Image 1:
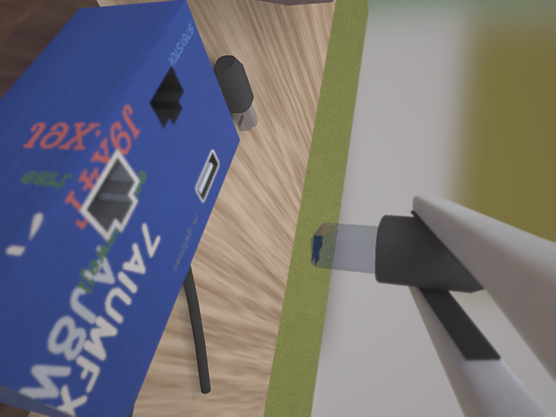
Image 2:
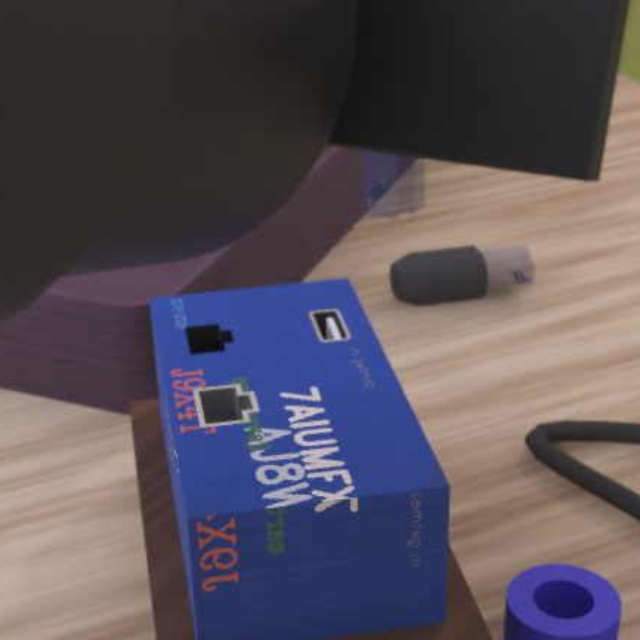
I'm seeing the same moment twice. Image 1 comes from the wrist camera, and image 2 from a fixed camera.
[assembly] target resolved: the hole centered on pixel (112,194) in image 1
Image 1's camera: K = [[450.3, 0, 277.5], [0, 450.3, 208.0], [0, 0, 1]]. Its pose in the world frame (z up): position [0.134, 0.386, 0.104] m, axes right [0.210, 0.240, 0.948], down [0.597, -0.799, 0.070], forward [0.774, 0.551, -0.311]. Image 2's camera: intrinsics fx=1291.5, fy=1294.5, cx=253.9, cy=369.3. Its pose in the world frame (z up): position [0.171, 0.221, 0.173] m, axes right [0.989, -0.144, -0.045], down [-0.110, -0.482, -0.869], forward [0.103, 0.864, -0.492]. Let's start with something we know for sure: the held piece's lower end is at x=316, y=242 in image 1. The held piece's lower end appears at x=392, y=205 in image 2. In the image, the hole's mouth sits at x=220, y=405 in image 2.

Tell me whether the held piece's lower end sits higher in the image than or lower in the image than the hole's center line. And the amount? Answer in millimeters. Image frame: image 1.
6 mm lower
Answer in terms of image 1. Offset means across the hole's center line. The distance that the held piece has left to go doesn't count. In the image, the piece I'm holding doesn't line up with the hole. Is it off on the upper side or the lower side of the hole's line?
lower
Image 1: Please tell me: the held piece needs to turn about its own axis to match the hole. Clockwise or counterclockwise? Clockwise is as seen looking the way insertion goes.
Counterclockwise
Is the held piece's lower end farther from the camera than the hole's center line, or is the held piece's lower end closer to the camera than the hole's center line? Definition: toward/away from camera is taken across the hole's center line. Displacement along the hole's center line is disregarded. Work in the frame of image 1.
Farther
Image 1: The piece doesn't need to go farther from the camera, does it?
No, it doesn't.
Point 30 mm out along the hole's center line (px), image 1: x=268, y=206
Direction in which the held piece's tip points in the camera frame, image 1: [-0.94, -0.06, 0.33]
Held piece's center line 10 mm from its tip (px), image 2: x=392, y=155
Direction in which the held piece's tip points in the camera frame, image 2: [0.07, 0.87, 0.50]
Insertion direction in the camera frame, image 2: [0.05, 0.87, 0.49]
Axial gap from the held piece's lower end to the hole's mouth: 29 mm
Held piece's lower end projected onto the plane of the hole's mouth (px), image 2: x=391, y=343
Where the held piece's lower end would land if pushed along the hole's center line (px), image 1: x=208, y=232
